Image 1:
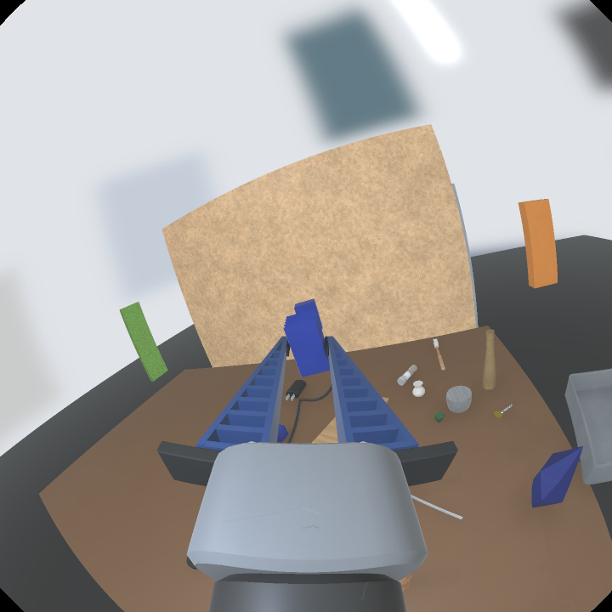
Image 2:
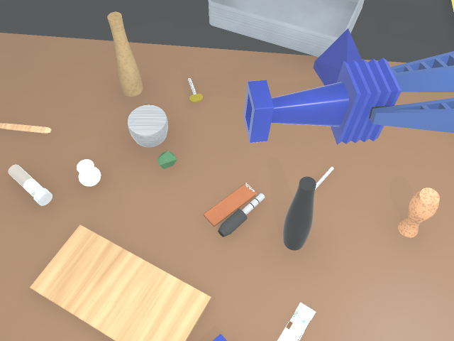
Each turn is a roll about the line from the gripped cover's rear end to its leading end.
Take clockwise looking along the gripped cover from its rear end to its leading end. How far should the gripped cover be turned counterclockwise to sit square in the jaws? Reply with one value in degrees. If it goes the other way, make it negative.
-16.7
